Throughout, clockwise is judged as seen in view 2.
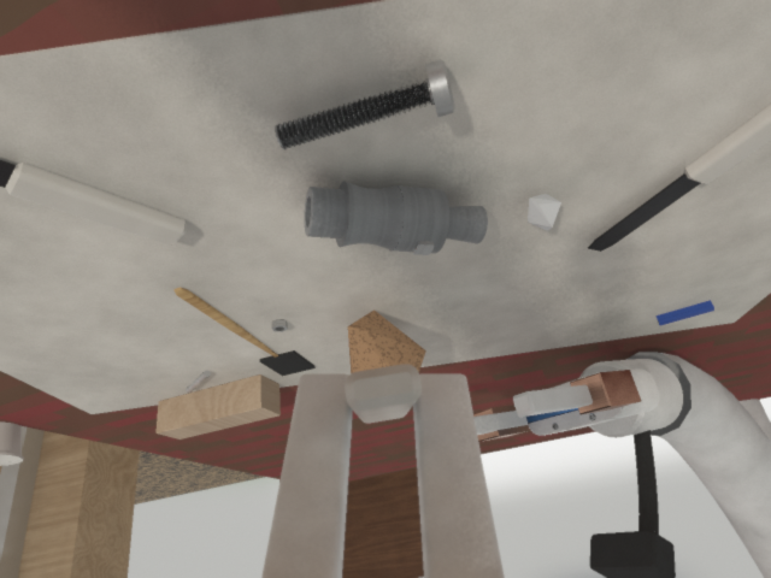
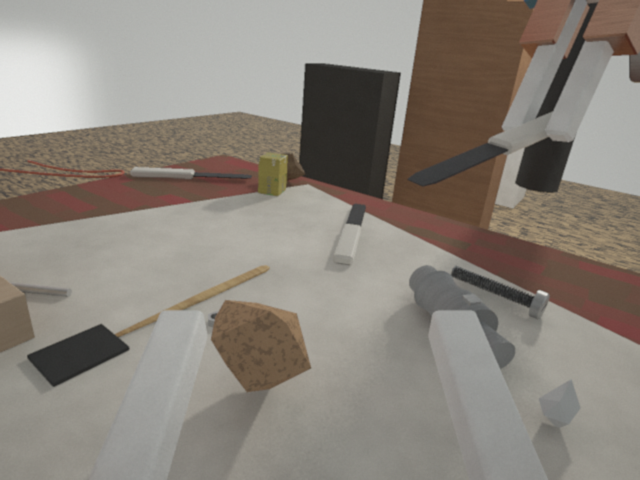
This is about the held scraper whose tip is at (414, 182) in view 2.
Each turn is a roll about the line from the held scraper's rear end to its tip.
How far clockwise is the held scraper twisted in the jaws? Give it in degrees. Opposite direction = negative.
+9
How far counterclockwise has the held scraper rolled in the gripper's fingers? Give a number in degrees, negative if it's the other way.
-9
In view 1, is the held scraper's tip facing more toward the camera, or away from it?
away
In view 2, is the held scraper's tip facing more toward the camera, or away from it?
toward
